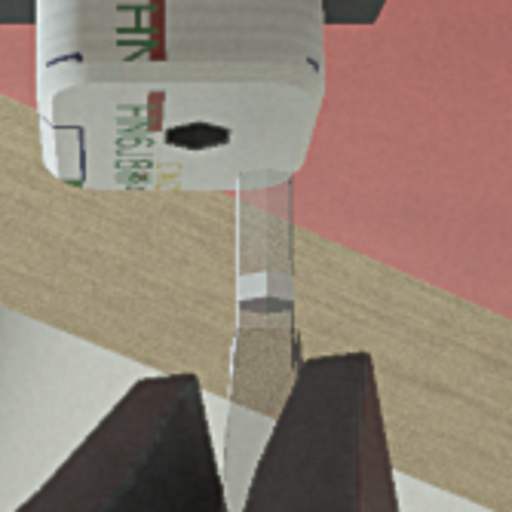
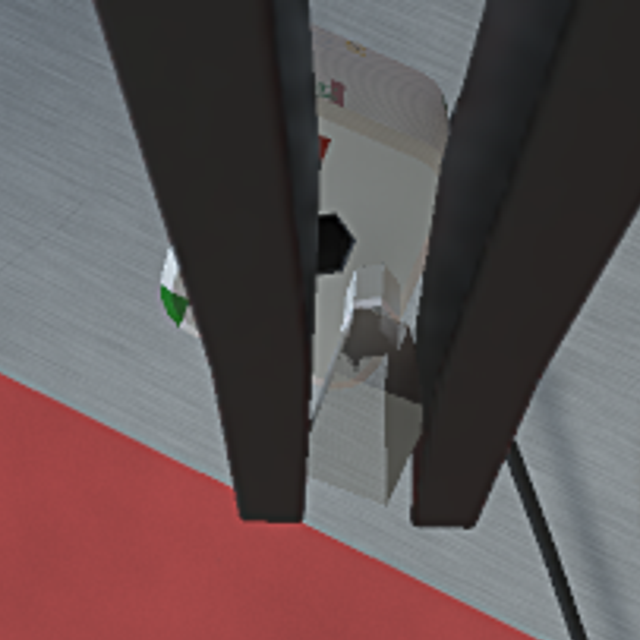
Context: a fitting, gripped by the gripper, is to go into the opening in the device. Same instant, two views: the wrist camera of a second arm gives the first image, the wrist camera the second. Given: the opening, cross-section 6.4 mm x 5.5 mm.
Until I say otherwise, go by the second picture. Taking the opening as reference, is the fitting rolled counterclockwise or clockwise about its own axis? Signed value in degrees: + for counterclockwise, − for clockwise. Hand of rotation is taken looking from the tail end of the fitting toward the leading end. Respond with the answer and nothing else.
1

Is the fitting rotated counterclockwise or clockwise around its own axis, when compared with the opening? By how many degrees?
counterclockwise, 1°
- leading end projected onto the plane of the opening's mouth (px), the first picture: (263,140)
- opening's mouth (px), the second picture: (322,245)
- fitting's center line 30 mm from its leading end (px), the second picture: (364,404)
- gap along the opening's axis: 4 mm

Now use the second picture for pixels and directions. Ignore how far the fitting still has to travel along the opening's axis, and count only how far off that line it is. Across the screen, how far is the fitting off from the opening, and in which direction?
6 mm to the right

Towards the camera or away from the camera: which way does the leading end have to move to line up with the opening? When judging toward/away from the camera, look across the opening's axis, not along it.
towards

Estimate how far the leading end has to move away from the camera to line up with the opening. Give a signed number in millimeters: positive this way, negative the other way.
-3

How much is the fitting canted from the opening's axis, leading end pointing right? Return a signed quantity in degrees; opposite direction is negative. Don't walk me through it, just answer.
1

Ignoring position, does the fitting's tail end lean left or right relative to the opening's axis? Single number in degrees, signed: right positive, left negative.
-1
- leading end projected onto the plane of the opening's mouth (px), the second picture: (373,275)
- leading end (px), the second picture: (373,288)
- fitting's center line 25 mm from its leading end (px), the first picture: (265,440)
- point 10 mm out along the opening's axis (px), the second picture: (319,278)
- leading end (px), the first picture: (264,178)
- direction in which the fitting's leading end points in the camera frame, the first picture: [0.02, -0.97, 0.26]
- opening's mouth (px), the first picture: (197,136)

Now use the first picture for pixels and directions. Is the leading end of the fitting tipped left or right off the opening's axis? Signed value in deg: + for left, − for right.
-1
